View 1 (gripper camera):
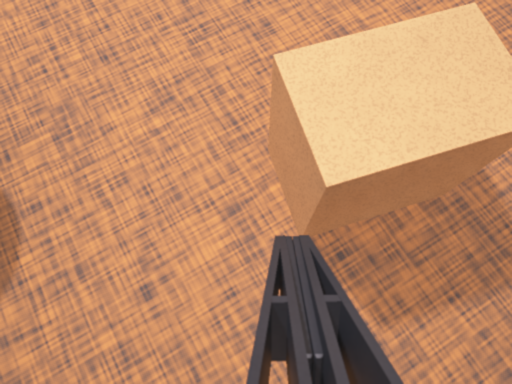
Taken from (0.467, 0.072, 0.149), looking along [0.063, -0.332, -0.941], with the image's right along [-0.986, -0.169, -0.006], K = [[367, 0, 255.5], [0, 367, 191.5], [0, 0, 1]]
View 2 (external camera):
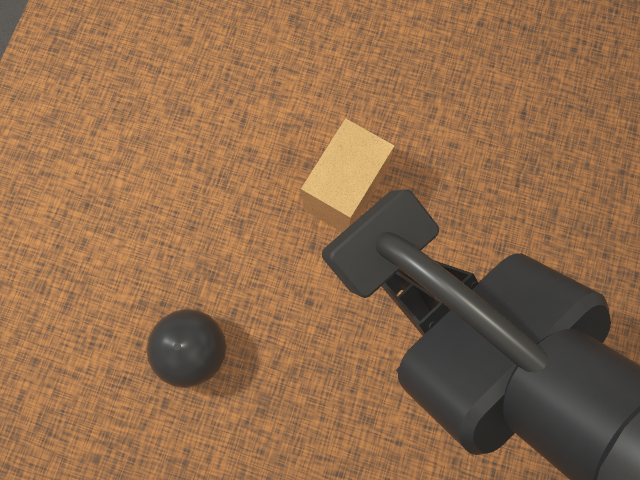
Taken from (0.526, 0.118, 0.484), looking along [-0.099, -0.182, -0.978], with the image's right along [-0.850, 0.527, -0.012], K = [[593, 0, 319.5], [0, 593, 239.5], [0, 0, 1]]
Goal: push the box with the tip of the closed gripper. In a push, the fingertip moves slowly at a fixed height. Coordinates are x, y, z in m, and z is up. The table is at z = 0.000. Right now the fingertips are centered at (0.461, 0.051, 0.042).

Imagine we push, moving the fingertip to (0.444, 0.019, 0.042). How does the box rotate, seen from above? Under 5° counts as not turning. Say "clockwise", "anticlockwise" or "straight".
straight

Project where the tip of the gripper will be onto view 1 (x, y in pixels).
(356, 161)

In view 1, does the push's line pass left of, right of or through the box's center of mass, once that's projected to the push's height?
Through it
